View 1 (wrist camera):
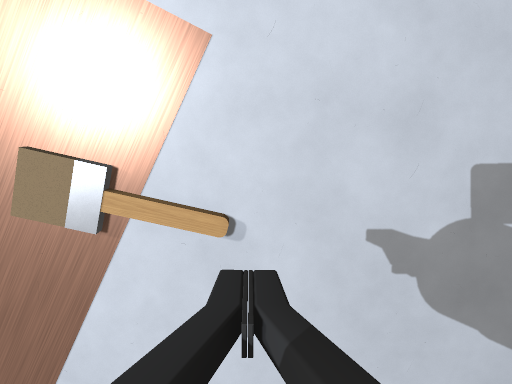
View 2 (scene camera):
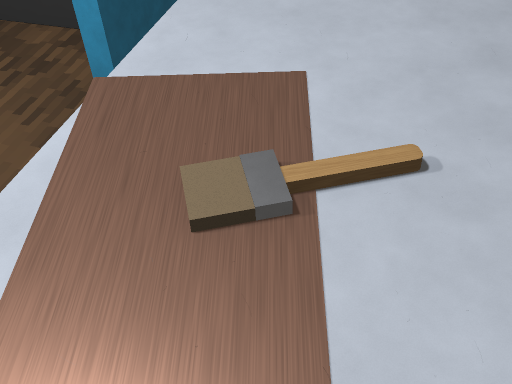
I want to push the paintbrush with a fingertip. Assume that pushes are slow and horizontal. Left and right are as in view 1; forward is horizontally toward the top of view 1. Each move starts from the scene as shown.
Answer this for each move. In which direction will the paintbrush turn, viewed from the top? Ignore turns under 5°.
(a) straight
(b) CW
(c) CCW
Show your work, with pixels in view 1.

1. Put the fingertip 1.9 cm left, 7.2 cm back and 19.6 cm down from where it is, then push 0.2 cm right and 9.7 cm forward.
Center of mass: (99, 198)
Path: (227, 267) to (228, 156)
Looking along the push, its line passes 10.7 cm right of the center of mass.
Pushing on the right turns it counterclockwise.
Answer: c

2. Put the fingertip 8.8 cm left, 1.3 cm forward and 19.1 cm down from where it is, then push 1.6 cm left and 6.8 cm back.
Center of mass: (99, 198)
Path: (142, 171) to (127, 250)
Looking along the push, its line passes 3.1 cm left of the center of mass.
Pushing on the left turns it clockwise.
Answer: b

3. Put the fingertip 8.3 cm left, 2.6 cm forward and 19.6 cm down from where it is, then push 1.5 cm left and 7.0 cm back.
Center of mass: (99, 198)
Path: (148, 155) to (135, 236)
Looking along the push, its line passes 3.4 cm left of the center of mass.
Pushing on the left turns it clockwise.
Answer: b

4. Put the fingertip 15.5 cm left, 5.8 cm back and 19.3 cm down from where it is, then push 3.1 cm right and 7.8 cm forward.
Center of mass: (99, 198)
Path: (67, 253) to (96, 162)
Looking along the push, its line passes 1.1 cm left of the center of mass.
Pushing on the left turns it clockwise.
Answer: b

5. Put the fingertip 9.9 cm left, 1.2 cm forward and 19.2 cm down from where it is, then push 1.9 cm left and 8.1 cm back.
Center of mass: (99, 198)
Path: (128, 173) to (112, 266)
Looking along the push, its line passes 2.0 cm left of the center of mass.
Pushing on the left turns it clockwise.
Answer: b

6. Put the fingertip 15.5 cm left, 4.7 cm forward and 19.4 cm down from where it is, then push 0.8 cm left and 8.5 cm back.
Center of mass: (99, 198)
Path: (56, 129) to (57, 231)
Looking along the push, its line passes 3.5 cm right of the center of mass.
Pushing on the right turns it counterclockwise.
Answer: c

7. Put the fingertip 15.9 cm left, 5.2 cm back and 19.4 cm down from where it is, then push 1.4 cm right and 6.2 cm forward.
Center of mass: (99, 198)
Path: (62, 247) to (73, 174)
Looking along the push, its line passes 2.4 cm left of the center of mass.
Pushing on the left turns it clockwise.
Answer: b
